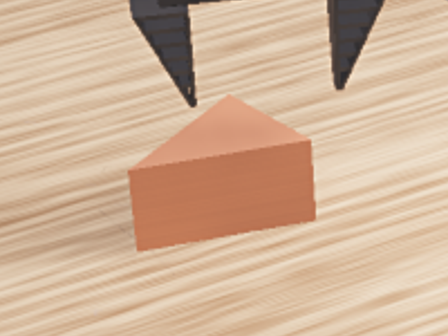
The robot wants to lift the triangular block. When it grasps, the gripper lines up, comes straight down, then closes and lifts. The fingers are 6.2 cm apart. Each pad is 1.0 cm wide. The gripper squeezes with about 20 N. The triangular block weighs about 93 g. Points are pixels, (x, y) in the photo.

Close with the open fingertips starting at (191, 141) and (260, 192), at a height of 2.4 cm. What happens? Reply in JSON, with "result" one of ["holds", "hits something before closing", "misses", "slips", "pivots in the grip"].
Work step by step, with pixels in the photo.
Way in: clear.
The fingers overlap it by 1.8 cm from their tips.
Width at the pads: 4.8 cm
Once gripped, the pads press on it about 25° from head-on.
Weight: about 93 g
Center of mass: (226, 174), 0.1 cm horizontally from the middle of where it's gripped
The pads can hold that.
Answer: {"result": "holds"}
